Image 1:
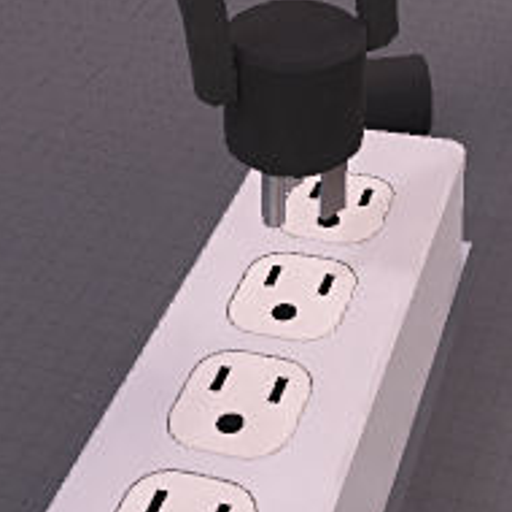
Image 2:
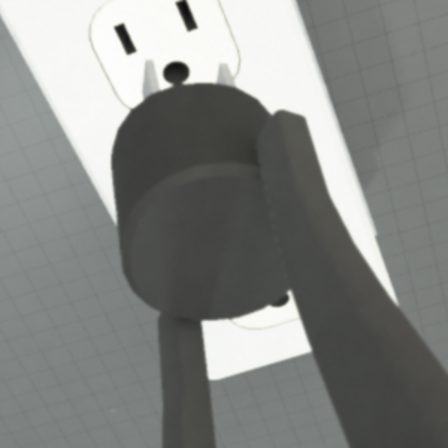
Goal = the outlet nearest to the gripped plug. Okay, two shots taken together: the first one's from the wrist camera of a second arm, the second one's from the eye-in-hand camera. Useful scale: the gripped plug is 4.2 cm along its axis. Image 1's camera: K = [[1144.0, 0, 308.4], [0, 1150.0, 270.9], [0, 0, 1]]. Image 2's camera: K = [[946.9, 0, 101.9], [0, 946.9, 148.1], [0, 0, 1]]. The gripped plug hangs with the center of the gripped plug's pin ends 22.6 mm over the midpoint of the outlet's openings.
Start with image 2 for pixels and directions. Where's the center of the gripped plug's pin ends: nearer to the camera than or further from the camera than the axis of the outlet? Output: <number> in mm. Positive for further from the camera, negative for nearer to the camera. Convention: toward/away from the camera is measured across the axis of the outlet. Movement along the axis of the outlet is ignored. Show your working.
Image 2: tip at [180, 102], outlet at [165, 48]
Image 1: tip at [294, 211], outlet at [292, 294]
Let g be the gap along the axis, d the offset away from image 2's camera, and s the offset to the right in image 2
s ≈ 1.2 mm
In image 2 it looks 9.6 mm out along the axis: 0.49 g + 0.87 d - 0.01 s = 9.6
In image 1 it looks 17.4 mm out along the axis: 0.75 g - 0.54 d - 0.38 s = 17.4
Solving: g = 22.6 mm, d = -1.7 mm
Answer: -1.7
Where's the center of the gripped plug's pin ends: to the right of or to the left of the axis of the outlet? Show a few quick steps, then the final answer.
Tip at [180, 102], outlet at [165, 48]
Gap along the axis ≈ 22.6 mm
Pushed straight in, it lands at [170, 40]
Its miss has a component of 6.2 px to the right
Scale that way ≈ 5.16 px/mm
Offset = 6.2 / 5.16 = 1.2 mm
Answer: Right
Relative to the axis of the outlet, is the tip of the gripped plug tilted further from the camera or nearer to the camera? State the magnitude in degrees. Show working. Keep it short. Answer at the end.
If it were straight, the gripped plug would be seen about 32° from end-on
It's seen about 30° from end-on
Its back end leans 32 - 30 = 2° nearer to the camera, so its tip points further from the camera
Answer: 2° further
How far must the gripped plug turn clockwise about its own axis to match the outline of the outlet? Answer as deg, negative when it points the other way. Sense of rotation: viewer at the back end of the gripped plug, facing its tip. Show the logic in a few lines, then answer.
Across its tip, its midline runs from [139, 100] to [220, 104]
Matched to the outlet, that would run from [142, 117] to [218, 87]
So it's rolled about 28° clockwise
Answer: -28
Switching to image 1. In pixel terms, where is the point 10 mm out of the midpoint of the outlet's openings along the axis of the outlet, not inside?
[289, 260]
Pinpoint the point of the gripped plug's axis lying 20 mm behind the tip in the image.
[294, 130]
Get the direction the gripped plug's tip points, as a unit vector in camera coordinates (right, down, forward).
[-0.01, 0.77, 0.64]
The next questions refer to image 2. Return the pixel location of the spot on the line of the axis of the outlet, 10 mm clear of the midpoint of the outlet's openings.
[169, 74]
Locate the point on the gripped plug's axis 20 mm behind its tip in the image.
[196, 164]
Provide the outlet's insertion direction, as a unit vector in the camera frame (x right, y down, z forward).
[-0.02, -0.57, 0.82]
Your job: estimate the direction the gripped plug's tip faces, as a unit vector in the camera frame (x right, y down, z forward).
[-0.06, -0.53, 0.85]
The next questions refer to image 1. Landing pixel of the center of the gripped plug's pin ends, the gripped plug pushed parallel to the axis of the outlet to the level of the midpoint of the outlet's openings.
[300, 292]
